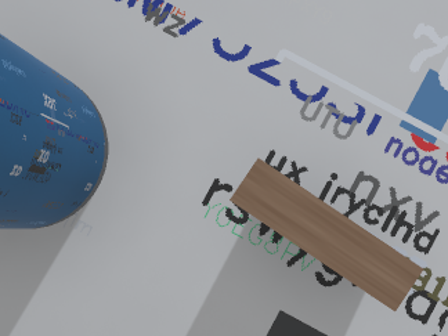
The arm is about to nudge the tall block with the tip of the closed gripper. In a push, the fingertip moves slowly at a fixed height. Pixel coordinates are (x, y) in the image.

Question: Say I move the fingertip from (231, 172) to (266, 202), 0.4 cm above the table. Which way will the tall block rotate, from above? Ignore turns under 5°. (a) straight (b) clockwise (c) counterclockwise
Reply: a
